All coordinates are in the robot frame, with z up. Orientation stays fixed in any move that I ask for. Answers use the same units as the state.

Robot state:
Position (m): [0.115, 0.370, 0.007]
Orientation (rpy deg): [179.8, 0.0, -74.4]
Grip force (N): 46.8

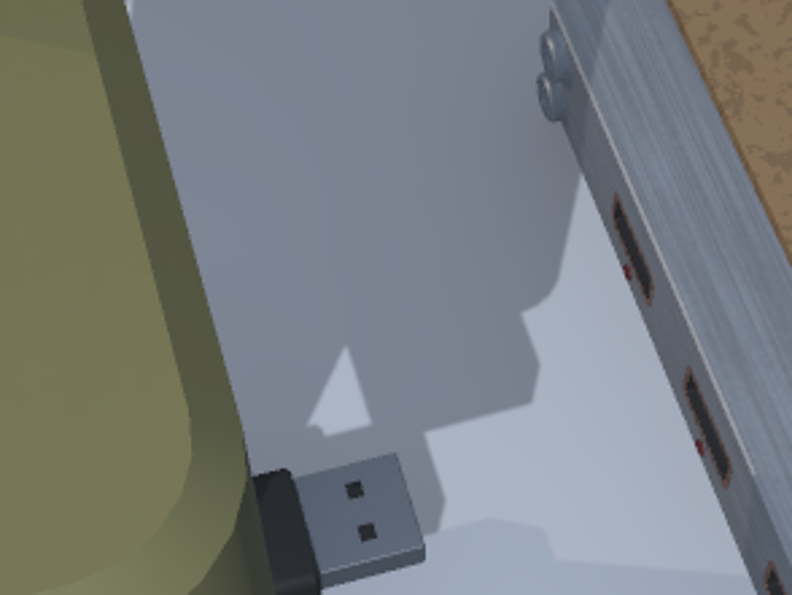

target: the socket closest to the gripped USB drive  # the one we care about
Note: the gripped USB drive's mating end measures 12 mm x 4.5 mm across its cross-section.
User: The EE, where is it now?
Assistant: [0.115, 0.370, 0.007]
